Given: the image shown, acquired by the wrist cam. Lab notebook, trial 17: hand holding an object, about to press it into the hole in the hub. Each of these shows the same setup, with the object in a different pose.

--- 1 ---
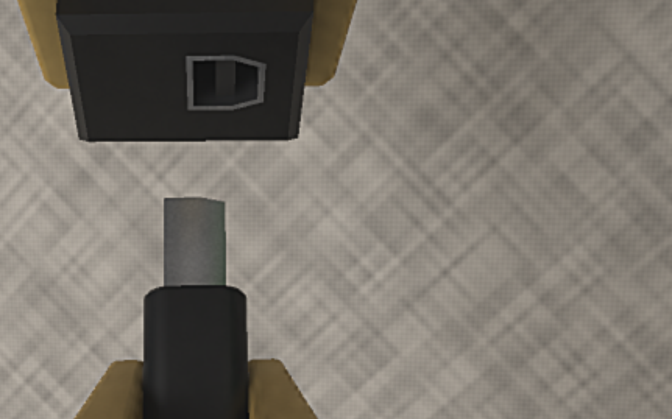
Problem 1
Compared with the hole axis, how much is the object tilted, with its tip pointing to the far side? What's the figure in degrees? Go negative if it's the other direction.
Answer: -8
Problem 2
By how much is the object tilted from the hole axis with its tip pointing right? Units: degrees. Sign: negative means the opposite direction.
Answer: -1
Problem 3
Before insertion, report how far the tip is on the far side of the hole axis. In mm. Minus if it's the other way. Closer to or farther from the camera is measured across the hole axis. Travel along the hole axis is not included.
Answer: 11.6
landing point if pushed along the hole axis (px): (195, 143)

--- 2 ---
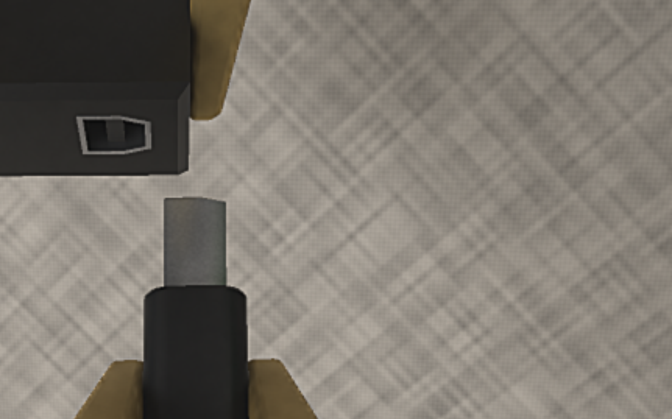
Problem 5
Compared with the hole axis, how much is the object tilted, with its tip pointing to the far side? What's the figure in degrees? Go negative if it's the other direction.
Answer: 0
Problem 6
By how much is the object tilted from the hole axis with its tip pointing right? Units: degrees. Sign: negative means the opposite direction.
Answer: 0
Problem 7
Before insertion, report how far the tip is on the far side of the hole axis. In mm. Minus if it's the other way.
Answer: -0.7
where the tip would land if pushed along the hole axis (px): (194, 133)

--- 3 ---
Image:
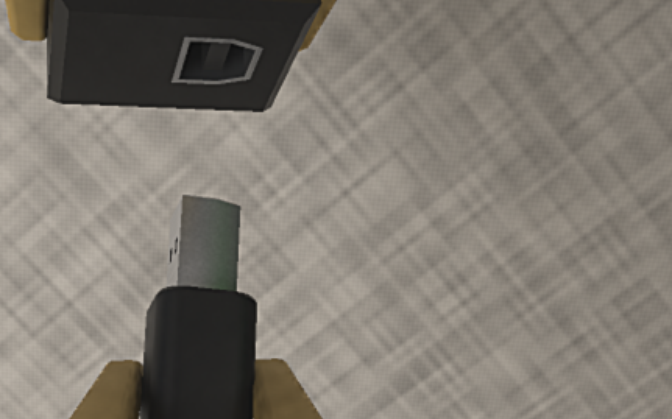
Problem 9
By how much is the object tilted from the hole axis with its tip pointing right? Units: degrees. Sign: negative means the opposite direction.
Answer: 5
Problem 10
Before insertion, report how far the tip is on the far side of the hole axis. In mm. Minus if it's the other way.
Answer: 13.0
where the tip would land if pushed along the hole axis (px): (202, 117)

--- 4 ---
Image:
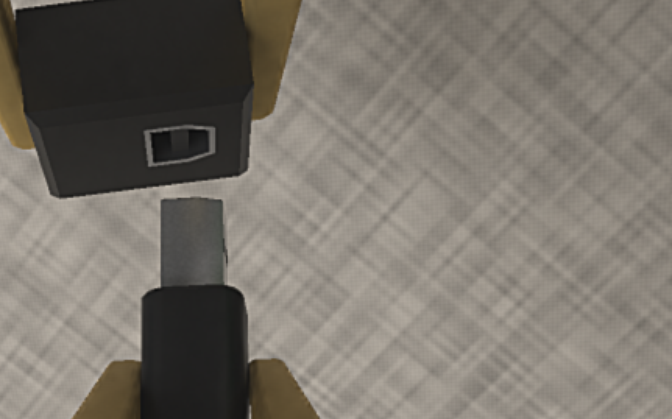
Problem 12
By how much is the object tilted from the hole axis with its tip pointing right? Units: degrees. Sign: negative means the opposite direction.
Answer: 7
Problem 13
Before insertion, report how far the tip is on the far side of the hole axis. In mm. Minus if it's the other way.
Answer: -4.0
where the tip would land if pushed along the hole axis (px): (183, 128)

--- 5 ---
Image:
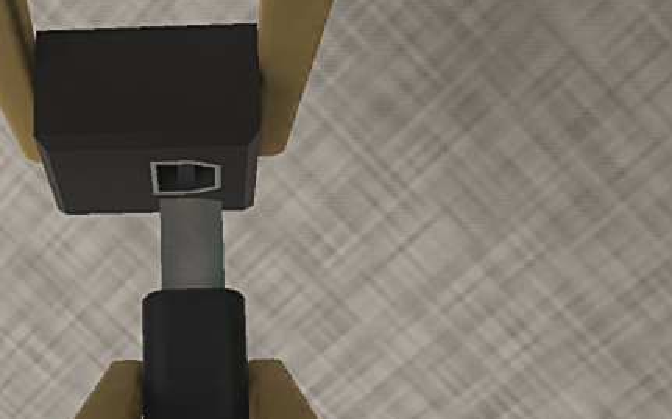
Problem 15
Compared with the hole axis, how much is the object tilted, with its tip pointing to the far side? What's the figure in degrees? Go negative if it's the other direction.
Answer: -1
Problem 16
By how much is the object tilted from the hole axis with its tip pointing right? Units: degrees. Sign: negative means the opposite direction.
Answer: -1
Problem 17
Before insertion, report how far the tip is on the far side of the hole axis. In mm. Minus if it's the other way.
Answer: -8.3
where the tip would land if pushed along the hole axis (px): (190, 148)

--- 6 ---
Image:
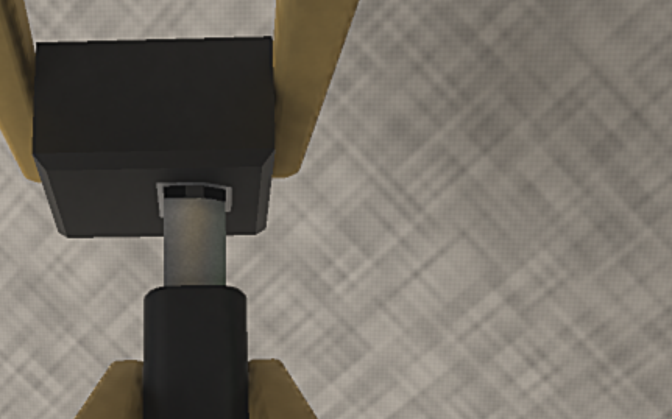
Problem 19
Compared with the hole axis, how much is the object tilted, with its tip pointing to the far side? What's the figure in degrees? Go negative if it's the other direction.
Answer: 0
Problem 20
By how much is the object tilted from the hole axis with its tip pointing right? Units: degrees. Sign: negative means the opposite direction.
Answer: 0
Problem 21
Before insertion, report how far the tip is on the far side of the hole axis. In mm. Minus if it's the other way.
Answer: 0.0
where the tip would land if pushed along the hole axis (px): (194, 199)

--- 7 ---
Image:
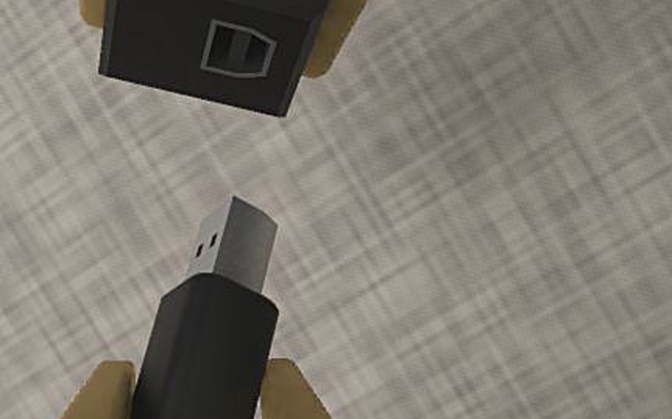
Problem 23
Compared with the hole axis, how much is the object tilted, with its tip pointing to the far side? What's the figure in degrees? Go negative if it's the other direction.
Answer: -2
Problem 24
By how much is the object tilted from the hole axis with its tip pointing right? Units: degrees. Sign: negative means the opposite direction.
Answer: 4
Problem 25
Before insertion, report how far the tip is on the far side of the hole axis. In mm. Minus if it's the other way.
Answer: 0.4
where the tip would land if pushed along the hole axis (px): (271, 60)

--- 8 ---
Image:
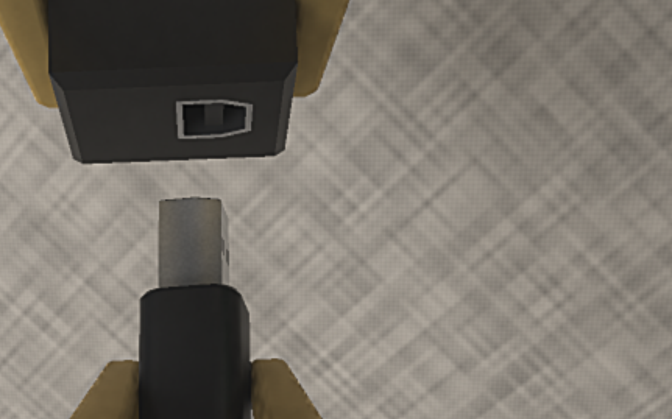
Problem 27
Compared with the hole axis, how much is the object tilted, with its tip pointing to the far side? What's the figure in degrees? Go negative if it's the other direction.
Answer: 2
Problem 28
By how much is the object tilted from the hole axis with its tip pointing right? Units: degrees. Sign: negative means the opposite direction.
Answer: 1
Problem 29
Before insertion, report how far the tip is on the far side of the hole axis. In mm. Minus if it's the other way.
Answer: 4.6
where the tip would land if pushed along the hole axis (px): (192, 137)
